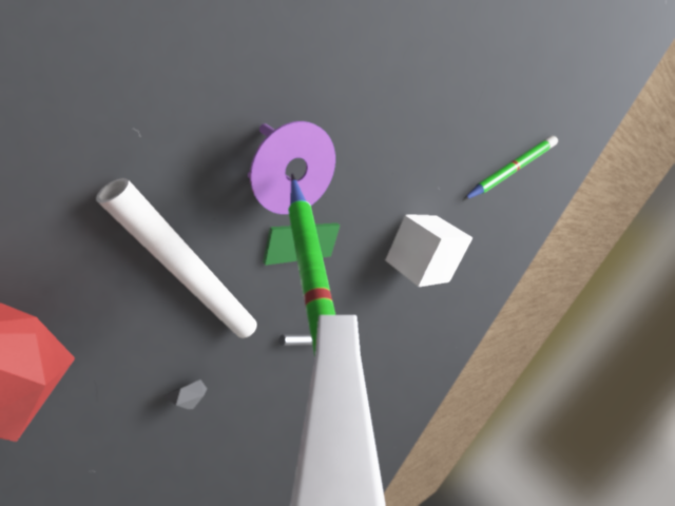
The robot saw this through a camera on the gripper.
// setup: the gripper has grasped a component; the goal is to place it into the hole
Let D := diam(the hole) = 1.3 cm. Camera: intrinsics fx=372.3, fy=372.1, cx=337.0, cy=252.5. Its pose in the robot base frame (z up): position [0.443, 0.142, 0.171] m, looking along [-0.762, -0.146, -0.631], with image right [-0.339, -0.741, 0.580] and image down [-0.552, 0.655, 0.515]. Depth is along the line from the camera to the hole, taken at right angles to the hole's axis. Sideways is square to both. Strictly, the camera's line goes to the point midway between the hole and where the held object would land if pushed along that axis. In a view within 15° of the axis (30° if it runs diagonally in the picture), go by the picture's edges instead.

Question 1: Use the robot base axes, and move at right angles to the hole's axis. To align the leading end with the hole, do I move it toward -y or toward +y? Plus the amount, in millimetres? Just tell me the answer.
-y, 4.2 mm

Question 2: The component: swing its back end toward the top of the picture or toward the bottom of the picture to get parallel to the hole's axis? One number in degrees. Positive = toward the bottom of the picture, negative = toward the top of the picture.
-27

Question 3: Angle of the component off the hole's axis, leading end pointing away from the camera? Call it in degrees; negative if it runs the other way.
+4

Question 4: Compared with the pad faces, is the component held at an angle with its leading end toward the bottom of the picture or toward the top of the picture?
up

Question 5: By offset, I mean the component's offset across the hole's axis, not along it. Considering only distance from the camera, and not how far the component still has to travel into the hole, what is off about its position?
It is too close to the camera

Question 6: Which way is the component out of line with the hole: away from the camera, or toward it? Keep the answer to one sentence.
It is out of line toward the camera.

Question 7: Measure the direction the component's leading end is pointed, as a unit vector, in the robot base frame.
[0.09, -0.45, -0.89]

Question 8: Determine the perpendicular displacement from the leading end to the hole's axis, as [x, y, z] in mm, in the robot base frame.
[-3.9, -4.2, 0.0]

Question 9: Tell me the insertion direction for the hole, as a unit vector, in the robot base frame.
[0.00, 0.00, -1.00]
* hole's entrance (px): (296, 170)
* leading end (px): (292, 174)
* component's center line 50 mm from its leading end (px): (309, 259)
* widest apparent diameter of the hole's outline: 26 px
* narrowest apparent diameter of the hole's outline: 21 px
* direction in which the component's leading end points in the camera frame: [-0.21, -0.80, 0.56]
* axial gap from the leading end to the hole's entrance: 5.5 mm
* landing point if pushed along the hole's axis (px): (286, 169)
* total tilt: 28°
